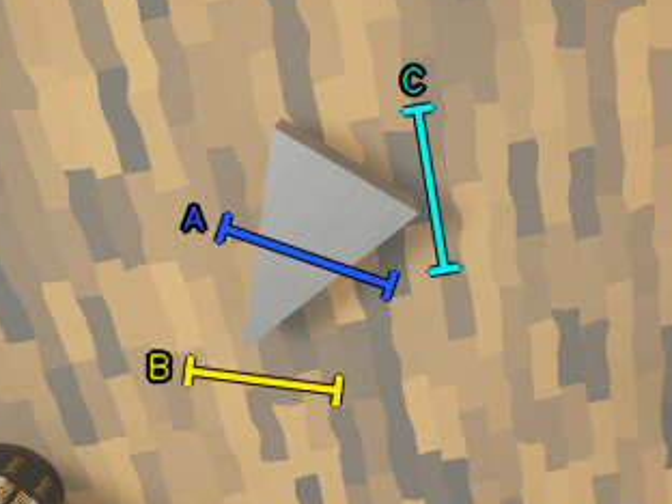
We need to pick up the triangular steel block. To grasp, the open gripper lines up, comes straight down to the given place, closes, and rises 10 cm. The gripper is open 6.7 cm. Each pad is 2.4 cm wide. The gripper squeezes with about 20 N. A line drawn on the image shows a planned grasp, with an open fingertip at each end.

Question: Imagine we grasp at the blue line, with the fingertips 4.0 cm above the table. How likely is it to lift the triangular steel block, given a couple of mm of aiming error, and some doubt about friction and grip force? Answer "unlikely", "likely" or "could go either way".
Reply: unlikely
